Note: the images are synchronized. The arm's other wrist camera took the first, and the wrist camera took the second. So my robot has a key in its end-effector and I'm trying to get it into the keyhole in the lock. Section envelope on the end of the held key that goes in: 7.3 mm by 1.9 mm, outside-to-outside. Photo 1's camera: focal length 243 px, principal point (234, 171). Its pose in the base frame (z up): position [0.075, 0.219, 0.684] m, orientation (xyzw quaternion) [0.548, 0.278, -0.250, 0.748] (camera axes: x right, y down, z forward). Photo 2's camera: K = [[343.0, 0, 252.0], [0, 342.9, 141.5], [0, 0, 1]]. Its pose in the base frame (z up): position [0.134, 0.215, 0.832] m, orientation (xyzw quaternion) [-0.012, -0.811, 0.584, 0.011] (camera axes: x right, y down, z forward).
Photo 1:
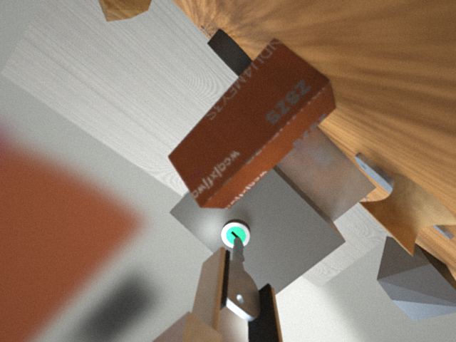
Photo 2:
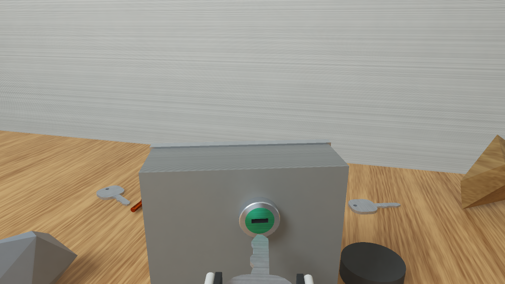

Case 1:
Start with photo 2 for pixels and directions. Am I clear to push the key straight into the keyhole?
No. Tilt the key's tail end 7° right, pivoting on its tip. Move the key 1.4 mm right and 3.0 mm closer to the camera. Then push it straight in.
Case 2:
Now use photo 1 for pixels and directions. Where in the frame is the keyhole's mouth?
(235, 235)
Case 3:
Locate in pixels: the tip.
(239, 239)
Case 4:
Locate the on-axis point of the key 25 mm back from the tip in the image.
(238, 267)
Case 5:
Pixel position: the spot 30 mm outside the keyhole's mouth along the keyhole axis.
(229, 263)
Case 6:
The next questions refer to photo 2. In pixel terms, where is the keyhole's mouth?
(259, 220)
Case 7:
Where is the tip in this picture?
(259, 236)
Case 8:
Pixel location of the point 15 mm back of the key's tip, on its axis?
(259, 258)
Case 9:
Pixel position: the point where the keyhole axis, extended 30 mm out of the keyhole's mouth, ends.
(268, 264)
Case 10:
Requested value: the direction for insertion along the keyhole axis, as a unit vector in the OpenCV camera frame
[-0.09, -0.32, 0.94]
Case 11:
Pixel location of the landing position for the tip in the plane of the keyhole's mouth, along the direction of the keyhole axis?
(257, 227)
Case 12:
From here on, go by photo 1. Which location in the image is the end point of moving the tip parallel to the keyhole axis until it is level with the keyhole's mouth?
(240, 233)
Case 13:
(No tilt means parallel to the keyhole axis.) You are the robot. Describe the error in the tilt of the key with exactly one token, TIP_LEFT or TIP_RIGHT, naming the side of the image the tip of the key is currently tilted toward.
TIP_LEFT
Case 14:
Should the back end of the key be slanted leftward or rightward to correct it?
It should be slanted leftward.
